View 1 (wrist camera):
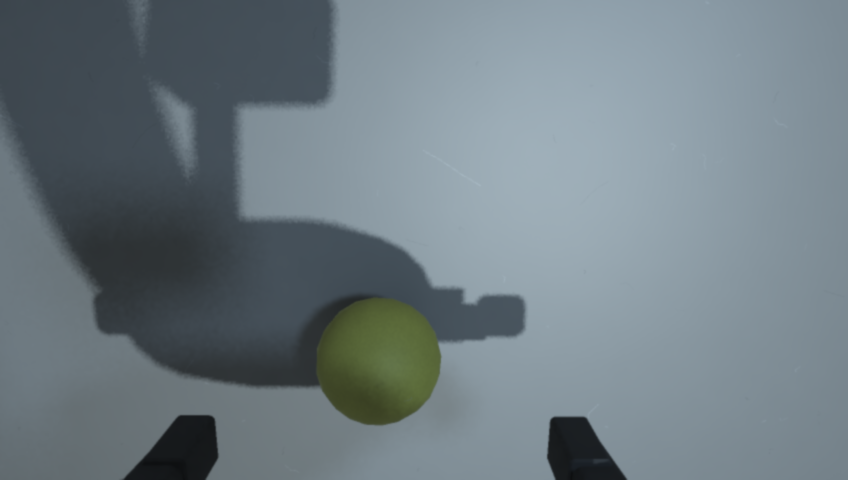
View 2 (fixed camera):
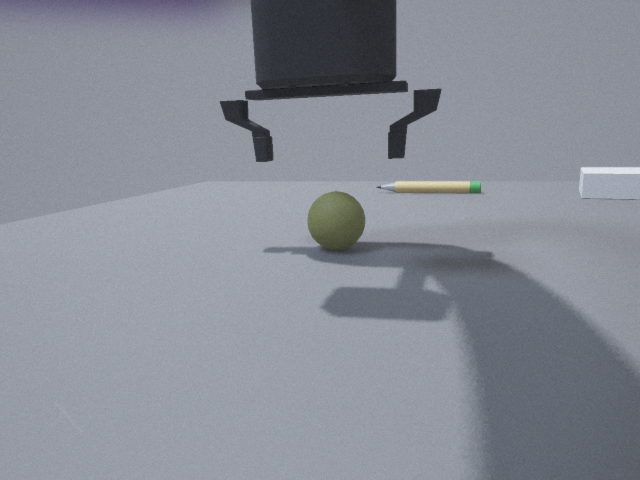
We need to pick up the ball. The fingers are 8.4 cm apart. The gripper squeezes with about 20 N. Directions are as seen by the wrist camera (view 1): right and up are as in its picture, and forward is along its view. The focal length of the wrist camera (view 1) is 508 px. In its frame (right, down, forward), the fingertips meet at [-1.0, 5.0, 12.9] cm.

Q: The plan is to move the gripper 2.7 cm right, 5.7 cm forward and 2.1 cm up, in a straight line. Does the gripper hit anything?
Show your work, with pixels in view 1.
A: Path of the gripper's tip: [383, 437] to [470, 321]
Height above the table: 6.4 cm to 0.4 cm
After 4.3 cm, a finger hits the ball at [317, 367].
Answer: Yes
